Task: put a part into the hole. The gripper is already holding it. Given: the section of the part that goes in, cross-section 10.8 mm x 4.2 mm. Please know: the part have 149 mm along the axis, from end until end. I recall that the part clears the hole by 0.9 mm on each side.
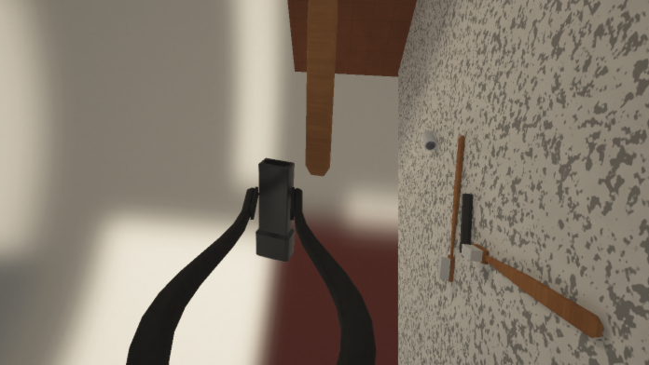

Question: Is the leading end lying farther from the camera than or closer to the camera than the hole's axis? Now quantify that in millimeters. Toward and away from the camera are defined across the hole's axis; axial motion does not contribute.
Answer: closer, 12 mm
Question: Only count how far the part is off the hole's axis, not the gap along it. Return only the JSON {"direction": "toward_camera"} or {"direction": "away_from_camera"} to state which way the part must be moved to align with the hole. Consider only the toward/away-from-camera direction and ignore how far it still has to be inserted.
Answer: {"direction": "away_from_camera"}
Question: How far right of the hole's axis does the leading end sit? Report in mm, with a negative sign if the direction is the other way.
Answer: 19
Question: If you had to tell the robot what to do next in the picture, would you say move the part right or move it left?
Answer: I'd say move it left.
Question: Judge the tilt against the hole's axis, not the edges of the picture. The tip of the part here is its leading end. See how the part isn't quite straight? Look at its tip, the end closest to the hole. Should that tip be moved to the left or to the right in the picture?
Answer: Left
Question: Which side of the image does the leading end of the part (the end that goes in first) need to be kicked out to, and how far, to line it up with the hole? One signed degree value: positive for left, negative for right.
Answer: 2°
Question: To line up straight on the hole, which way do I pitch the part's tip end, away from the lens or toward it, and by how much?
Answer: Toward the lens, 3°
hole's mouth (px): (276, 162)
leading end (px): (317, 174)
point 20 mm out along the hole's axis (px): (277, 120)
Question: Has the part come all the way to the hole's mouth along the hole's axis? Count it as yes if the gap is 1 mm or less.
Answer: yes
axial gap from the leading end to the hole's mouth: 0 mm
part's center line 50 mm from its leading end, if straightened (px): (326, 53)
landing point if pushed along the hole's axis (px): (317, 174)
